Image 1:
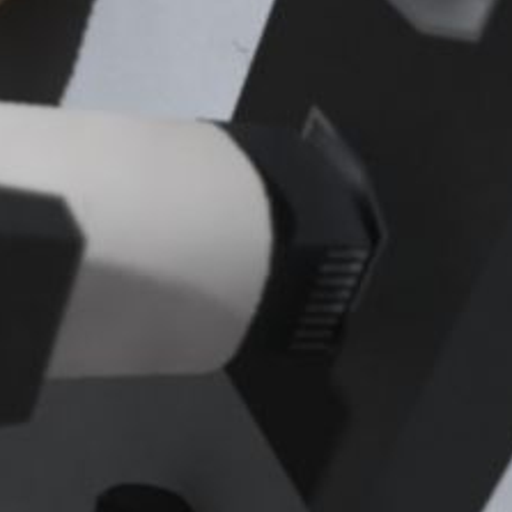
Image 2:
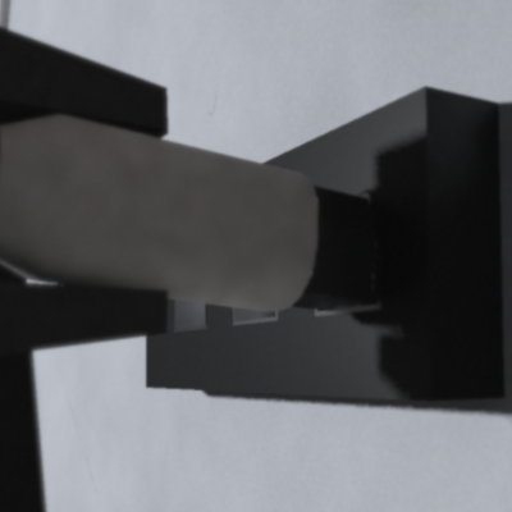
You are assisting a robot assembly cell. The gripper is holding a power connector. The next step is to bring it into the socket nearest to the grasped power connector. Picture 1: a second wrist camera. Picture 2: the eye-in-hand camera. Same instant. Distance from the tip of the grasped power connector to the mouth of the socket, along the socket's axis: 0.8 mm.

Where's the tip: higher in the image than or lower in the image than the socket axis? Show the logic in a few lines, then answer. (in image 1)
Tip at [306, 250], socket at [319, 241]
Gap along the axis ≈ 0.8 mm
Pushed straight in, it lands at [314, 250]
Its miss has a component of 10.0 px toward the bottom of the picture
Scale that way ≈ 12.27 px/mm
Offset = 10.0 / 12.27 = 0.8 mm
Answer: Lower
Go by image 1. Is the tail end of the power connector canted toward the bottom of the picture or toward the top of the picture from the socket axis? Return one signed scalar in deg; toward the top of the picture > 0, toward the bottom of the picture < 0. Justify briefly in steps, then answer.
Tip at [306, 250]
10 mm back along its center line: [203, 247]
If it were straight, that would be at [199, 240]
The difference has a component of 6.1 px toward the bottom of the picture
At about 12.89 px/mm, that's 6.1 / 12.89 = 0.5 mm
Its tail end leans asin(0.5 / 10) = 3° that way, so its tip points toward the top of the picture
Answer: -3
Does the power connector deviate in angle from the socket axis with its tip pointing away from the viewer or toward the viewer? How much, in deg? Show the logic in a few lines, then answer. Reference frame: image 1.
Tip at [306, 250]
10 mm back along its center line: [203, 247]
If it were straight, that would be at [199, 240]
The difference has a component of 4.5 px toward the viewer
At about 5.99 px/mm, that's 4.5 / 5.99 = 0.8 mm
Its tail end leans asin(0.8 / 10) = 5° that way, so its tip points away from the viewer
Answer: Away, 5 degrees
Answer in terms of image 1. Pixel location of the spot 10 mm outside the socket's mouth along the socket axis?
[211, 231]
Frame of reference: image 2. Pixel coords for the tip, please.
[344, 255]
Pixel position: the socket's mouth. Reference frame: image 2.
[345, 256]
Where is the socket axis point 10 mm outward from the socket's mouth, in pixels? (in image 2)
[284, 251]
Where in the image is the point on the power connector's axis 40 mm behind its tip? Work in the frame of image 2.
[54, 201]
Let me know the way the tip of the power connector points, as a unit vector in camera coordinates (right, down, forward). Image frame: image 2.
[0.85, 0.10, 0.52]
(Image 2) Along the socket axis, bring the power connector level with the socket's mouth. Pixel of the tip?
[349, 255]
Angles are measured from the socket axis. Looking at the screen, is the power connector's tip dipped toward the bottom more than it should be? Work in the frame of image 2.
Yes
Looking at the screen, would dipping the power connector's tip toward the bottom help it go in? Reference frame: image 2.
No
